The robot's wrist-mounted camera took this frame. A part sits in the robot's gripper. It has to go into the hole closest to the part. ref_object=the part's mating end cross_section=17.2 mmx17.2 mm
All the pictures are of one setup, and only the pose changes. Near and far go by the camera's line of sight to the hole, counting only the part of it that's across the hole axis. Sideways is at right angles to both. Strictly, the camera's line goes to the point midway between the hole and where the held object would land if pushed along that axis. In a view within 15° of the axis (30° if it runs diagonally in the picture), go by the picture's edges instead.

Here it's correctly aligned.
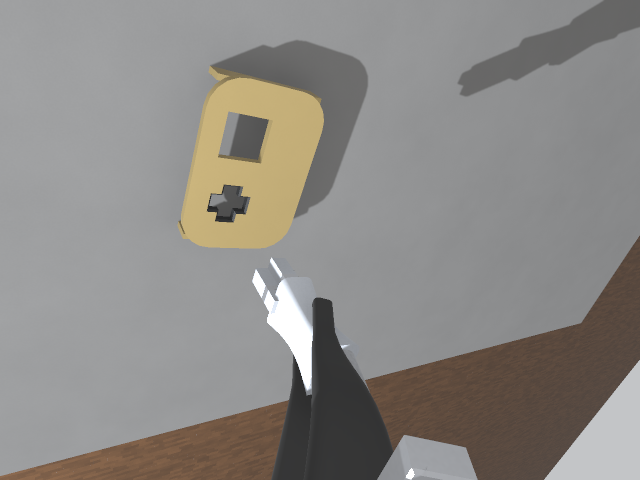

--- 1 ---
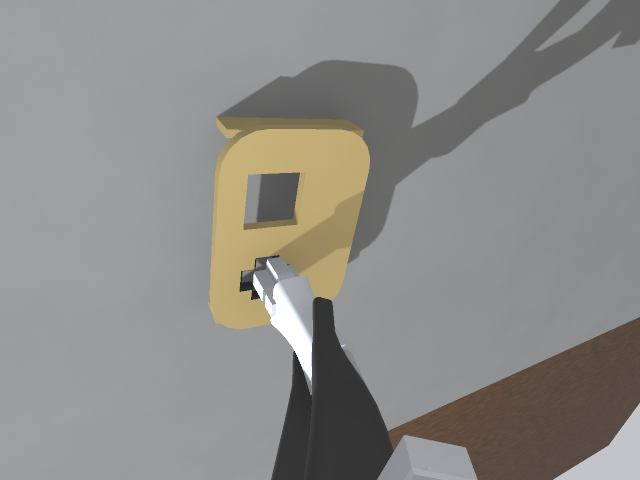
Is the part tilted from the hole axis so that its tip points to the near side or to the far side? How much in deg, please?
Near side, 1°
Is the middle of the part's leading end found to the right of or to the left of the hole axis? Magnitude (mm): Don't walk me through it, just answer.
Right, 3 mm
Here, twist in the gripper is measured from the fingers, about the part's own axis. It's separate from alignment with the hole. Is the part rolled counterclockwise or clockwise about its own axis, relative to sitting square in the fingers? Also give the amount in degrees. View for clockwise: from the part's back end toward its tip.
Counterclockwise, 12°
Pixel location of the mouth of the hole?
(265, 277)
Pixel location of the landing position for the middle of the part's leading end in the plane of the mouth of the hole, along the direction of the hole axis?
(272, 273)
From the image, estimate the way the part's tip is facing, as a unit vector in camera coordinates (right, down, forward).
[-0.44, -0.53, 0.72]

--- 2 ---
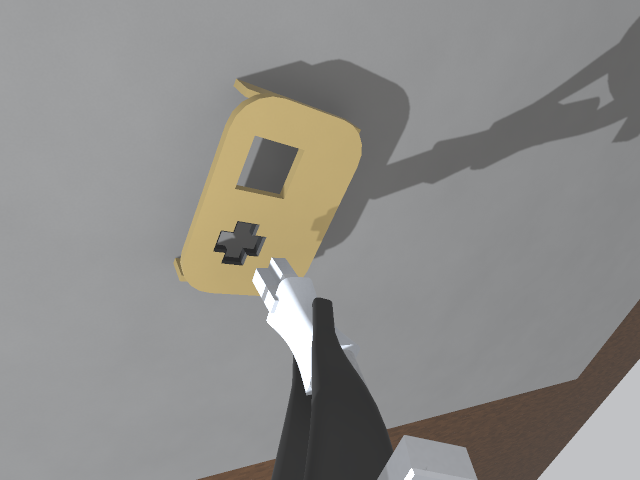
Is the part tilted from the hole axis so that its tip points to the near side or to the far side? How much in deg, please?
0°
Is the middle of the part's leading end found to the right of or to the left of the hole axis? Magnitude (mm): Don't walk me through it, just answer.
Right, 5 mm
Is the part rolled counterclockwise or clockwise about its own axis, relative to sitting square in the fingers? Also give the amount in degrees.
Clockwise, 1°
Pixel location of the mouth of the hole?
(240, 244)
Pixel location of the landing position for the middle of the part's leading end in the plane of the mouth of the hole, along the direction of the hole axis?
(258, 251)
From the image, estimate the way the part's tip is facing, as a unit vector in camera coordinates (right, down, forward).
[-0.44, -0.53, 0.72]

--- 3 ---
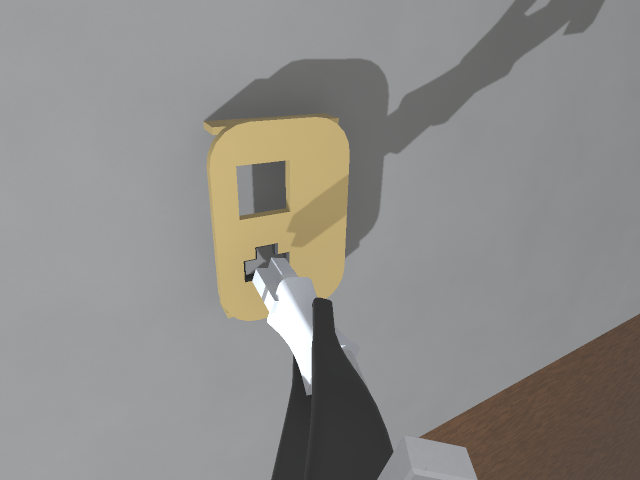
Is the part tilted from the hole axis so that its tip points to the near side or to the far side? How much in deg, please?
Near side, 8°
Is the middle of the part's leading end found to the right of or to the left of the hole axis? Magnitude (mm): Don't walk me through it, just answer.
0 mm
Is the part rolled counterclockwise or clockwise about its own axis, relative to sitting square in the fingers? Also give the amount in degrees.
0°
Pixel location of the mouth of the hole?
(267, 266)
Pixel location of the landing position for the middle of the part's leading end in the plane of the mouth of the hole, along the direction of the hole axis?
(262, 261)
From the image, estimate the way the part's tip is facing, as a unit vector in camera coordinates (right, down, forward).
[-0.44, -0.53, 0.72]
